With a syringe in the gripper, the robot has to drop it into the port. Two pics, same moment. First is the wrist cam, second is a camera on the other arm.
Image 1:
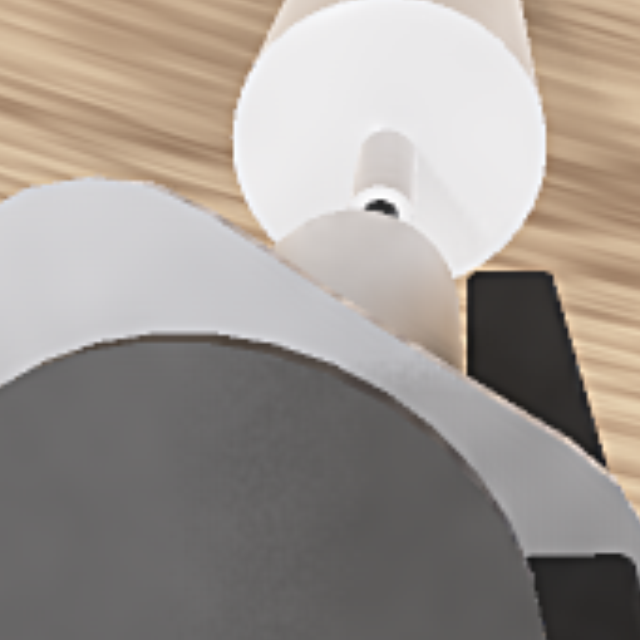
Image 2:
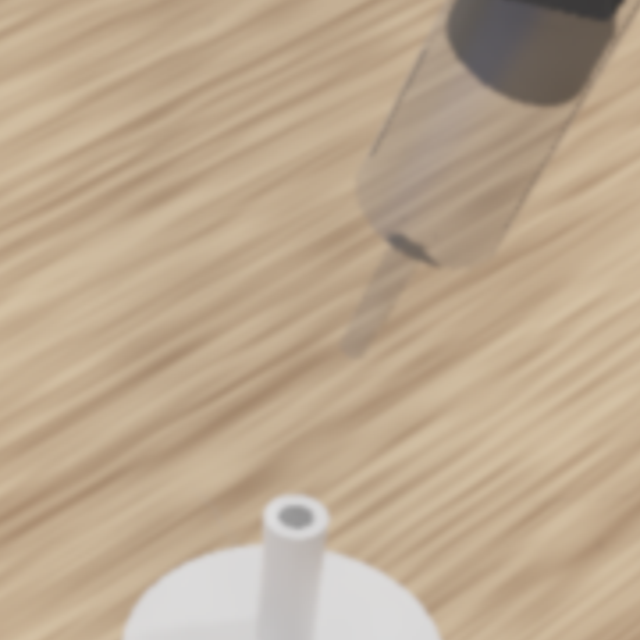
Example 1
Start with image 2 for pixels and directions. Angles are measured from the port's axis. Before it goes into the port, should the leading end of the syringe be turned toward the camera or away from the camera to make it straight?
toward
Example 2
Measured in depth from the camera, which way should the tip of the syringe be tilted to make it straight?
Toward the camera
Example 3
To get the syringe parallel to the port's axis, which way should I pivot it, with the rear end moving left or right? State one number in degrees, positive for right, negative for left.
-17
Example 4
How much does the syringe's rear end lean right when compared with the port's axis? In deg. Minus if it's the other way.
17
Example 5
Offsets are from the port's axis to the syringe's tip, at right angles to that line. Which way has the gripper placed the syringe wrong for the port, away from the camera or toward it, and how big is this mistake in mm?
Toward the camera, 2.2 mm.
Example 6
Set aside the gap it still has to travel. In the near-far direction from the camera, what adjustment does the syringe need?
Move it farther from the camera.
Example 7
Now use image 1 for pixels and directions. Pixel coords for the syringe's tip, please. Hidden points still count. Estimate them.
[370, 278]
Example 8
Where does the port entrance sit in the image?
[380, 217]
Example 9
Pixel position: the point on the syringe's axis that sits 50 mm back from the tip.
[322, 387]
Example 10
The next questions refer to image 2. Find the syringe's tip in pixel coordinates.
[352, 348]
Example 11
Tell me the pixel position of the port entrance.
[296, 516]
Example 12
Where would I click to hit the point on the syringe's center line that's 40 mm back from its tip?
[516, 50]
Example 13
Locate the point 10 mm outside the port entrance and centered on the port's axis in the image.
[302, 446]
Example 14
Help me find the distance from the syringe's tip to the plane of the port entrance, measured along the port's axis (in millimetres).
25.3 mm
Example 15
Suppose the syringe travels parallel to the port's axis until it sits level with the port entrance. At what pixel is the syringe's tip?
[332, 533]
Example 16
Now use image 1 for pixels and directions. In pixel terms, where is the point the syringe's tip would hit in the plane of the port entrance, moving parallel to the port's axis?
[383, 176]
